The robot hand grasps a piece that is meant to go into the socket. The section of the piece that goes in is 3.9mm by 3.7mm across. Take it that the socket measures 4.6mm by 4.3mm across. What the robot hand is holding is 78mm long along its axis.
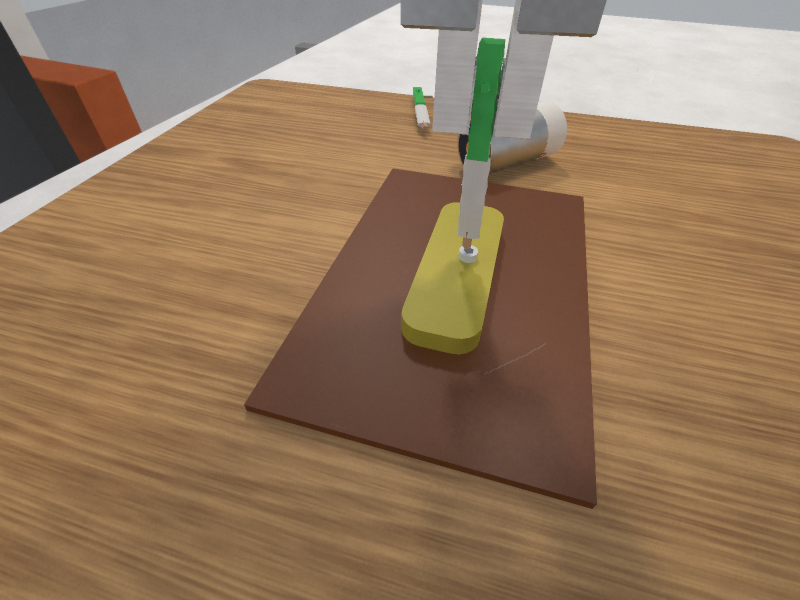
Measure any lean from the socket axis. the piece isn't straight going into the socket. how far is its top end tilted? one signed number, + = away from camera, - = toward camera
-2°
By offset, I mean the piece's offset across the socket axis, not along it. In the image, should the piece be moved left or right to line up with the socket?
Right
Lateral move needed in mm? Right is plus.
1.1 mm
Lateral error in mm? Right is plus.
-1.1 mm
